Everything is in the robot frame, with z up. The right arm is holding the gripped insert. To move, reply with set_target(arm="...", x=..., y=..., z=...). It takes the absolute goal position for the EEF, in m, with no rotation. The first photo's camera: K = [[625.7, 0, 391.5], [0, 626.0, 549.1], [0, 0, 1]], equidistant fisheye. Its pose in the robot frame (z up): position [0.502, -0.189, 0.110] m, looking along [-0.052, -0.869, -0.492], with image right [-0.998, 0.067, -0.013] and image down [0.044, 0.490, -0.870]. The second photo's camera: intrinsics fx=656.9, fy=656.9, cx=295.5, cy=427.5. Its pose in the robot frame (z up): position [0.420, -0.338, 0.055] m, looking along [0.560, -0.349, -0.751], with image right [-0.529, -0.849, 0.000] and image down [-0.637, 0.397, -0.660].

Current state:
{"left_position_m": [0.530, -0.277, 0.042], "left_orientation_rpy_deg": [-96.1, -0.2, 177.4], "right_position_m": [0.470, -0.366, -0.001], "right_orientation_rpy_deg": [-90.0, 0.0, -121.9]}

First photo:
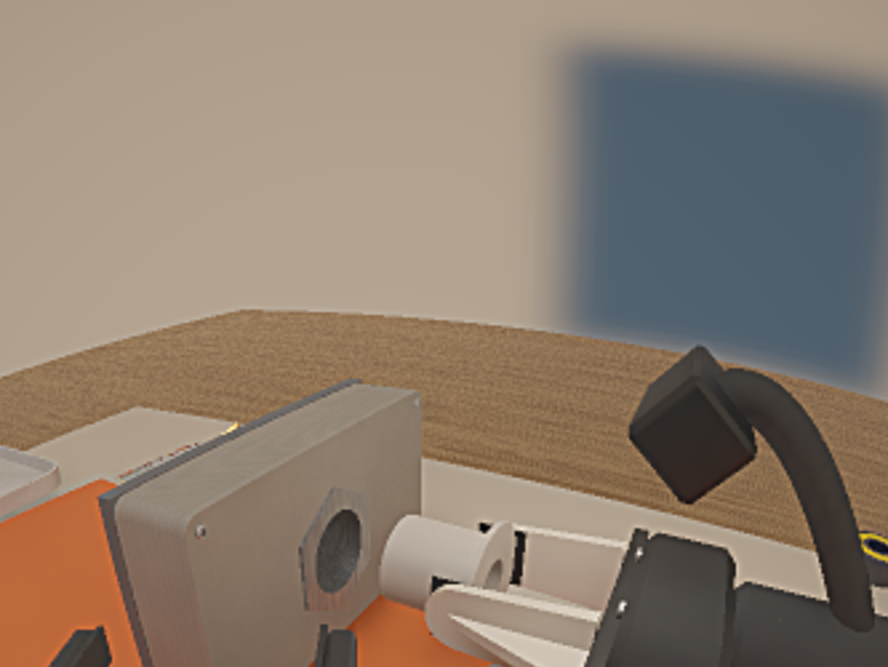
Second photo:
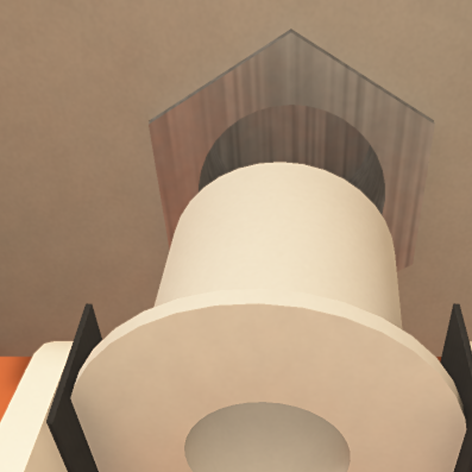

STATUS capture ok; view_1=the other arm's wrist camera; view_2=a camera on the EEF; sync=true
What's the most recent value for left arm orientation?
[-96.1, -0.2, 177.4]
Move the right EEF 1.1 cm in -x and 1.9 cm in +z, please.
set_target(arm="right", x=0.459, y=-0.366, z=0.018)
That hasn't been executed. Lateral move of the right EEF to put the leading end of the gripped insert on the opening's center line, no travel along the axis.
set_target(arm="right", x=0.469, y=-0.367, z=-0.006)
